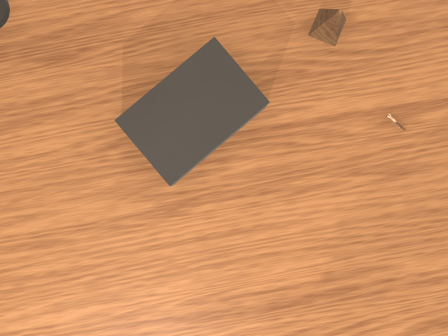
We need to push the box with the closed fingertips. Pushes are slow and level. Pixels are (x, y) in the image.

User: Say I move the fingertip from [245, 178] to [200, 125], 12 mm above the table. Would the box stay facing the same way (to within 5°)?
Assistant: Yes
